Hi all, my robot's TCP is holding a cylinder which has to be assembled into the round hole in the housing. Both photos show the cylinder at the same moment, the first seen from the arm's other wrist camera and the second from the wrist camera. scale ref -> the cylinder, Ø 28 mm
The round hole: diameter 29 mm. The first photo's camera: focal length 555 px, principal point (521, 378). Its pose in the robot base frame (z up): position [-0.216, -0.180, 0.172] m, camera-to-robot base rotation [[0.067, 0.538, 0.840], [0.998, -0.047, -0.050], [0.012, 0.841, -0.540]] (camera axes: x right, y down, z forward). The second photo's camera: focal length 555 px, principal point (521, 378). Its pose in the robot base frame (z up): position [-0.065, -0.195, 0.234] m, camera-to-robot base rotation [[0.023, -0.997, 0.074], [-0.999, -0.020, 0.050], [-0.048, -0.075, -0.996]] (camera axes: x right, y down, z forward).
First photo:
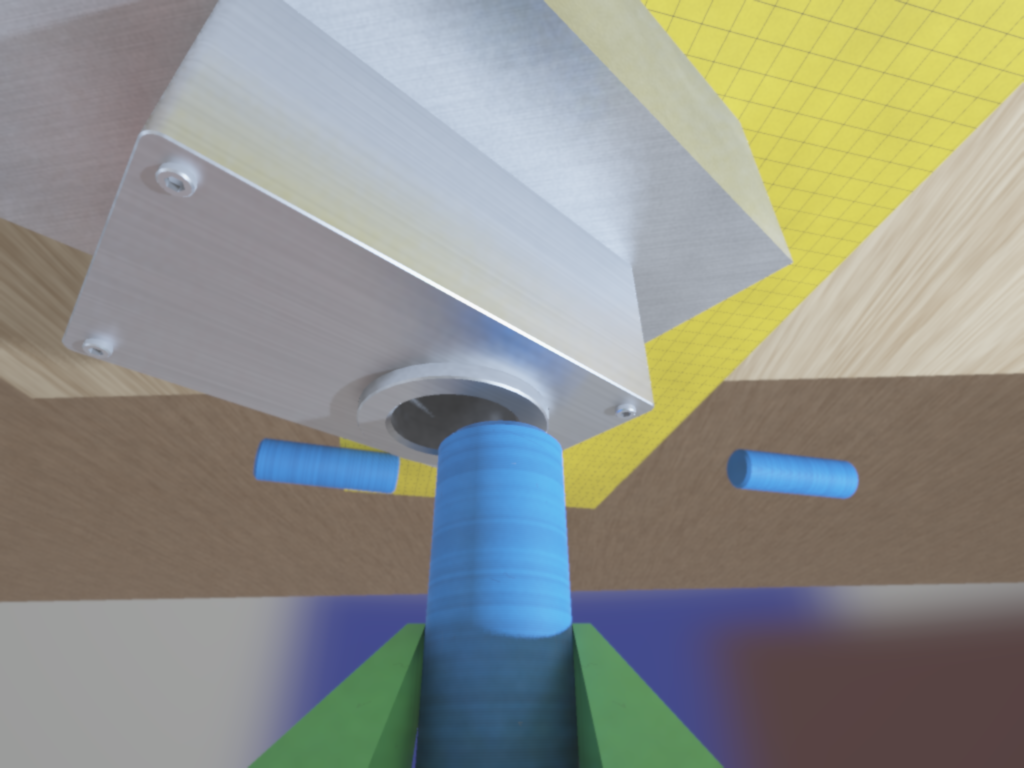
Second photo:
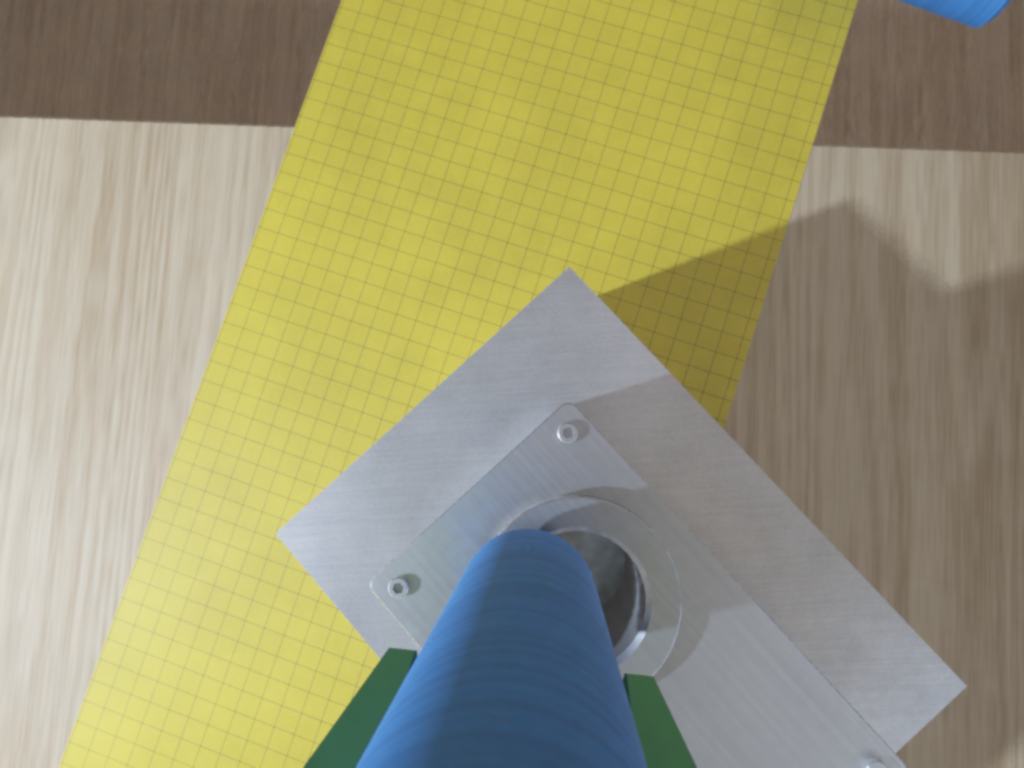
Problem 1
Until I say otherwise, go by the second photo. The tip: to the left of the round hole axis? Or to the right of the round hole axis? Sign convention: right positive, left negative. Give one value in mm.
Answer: -10.5
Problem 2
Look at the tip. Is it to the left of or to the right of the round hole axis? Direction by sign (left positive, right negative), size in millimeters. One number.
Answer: 10.5
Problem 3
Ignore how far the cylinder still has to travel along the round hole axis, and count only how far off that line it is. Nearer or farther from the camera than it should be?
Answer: nearer
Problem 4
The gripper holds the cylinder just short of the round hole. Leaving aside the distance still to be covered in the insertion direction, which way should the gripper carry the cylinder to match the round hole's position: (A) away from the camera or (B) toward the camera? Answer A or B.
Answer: A
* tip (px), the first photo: (500, 445)
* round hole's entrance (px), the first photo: (454, 428)
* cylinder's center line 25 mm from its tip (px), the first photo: (499, 555)
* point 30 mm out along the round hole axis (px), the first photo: (446, 560)
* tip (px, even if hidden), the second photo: (528, 595)
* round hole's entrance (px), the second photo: (578, 600)
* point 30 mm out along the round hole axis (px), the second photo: (588, 661)
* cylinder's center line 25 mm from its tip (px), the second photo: (523, 642)
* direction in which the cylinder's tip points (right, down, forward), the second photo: [0.05, 0.07, 1.00]
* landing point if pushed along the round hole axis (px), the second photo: (529, 589)
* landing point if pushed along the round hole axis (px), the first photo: (500, 430)
